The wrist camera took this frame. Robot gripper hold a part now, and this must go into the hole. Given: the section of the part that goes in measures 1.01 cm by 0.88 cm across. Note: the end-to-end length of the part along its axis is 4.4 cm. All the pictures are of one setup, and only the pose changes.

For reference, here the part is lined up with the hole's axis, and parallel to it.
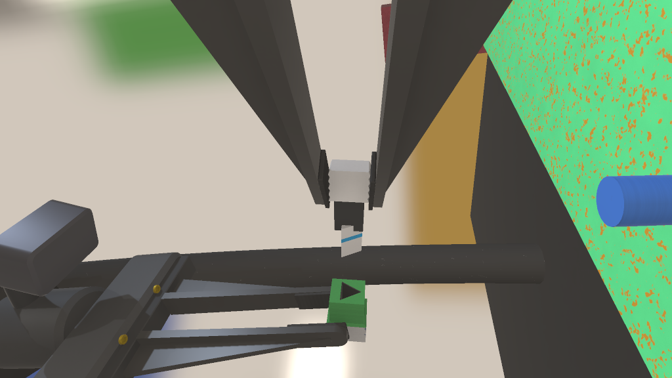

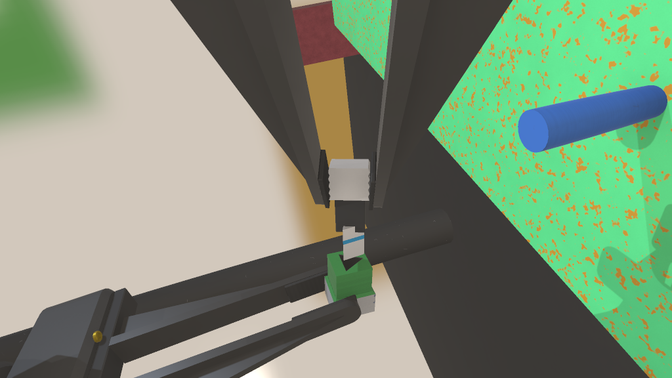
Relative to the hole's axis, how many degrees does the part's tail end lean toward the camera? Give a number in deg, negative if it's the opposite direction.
-3
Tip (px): [351, 253]
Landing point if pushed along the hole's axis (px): [350, 263]

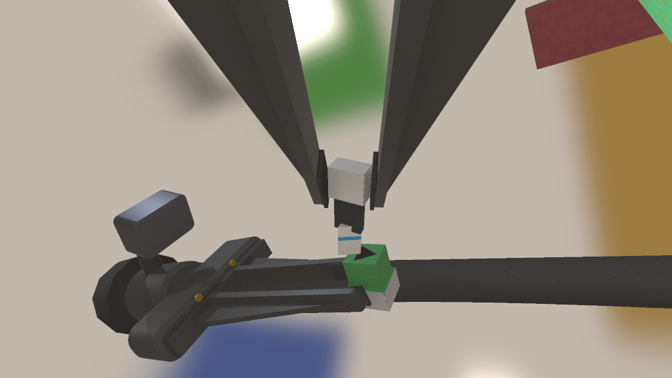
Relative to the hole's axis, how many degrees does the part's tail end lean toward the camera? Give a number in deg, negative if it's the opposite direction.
10
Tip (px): [348, 250]
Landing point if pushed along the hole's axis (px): [353, 265]

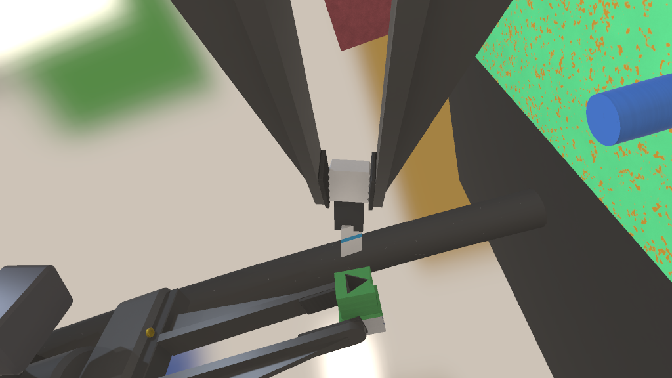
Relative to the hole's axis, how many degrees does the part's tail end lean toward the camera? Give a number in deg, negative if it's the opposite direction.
0
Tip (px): [348, 250]
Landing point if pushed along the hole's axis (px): [352, 266]

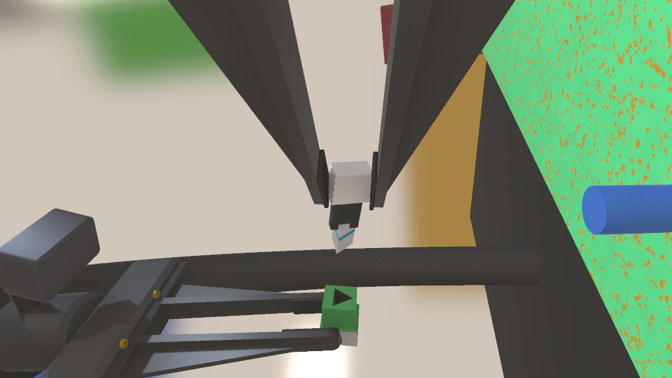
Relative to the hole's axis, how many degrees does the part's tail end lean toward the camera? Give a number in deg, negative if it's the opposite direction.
6
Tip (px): [340, 245]
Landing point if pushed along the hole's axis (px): [340, 297]
